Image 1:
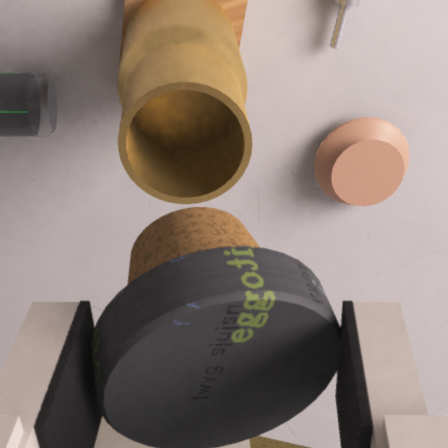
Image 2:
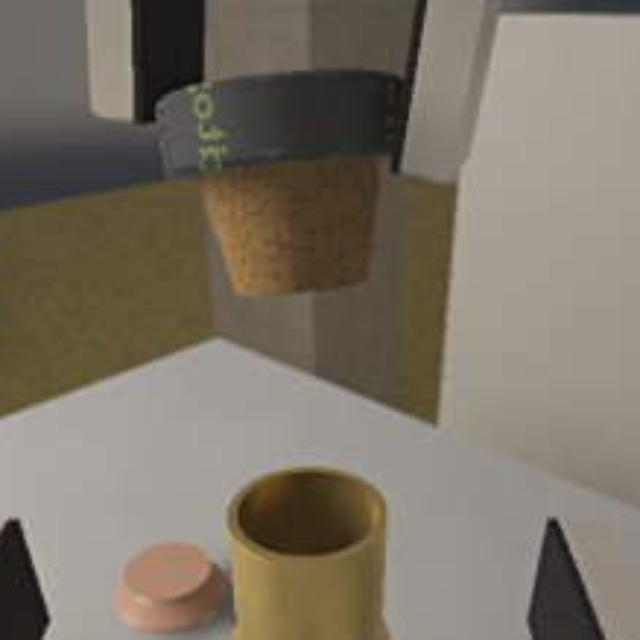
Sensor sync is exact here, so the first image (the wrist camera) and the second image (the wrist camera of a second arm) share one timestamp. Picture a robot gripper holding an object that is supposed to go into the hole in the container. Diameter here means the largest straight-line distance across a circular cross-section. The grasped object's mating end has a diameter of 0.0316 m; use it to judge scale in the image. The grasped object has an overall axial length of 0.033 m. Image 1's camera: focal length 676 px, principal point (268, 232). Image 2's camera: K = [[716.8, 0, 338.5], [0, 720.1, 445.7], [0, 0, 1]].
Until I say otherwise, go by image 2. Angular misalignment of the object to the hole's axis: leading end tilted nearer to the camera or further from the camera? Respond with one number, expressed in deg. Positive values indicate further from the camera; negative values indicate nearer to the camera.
-13

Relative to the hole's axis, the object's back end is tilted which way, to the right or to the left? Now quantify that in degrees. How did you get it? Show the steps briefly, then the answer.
Leading end at (302, 285)
30 mm back along its center line: (284, 112)
If it were straight, that would be at (298, 112)
The difference has a component of 14.2 px to the left
At about 5.8 px/mm, that's 14.2 / 5.8 = 2.4 mm
Its back end leans asin(2.4 / 30) = 5° that way, so its leading end points to the right
So: Left, 5°
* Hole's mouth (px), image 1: (186, 146)
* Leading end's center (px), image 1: (191, 253)
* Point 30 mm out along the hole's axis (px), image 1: (188, 199)
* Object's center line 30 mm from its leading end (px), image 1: (223, 368)
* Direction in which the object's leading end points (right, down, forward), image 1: [-0.27, -0.66, 0.70]
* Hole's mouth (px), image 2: (307, 510)
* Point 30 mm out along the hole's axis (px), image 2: (304, 392)
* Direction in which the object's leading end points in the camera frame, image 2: [0.09, 0.94, 0.32]
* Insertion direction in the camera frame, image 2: [0.00, 0.85, 0.52]
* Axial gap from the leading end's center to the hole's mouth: 52.7 mm
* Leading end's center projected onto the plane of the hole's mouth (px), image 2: (308, 510)
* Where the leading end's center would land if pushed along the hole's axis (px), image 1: (185, 146)

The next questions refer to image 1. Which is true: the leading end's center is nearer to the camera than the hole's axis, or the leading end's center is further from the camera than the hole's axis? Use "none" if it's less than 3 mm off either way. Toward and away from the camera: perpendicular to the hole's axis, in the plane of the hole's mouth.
none
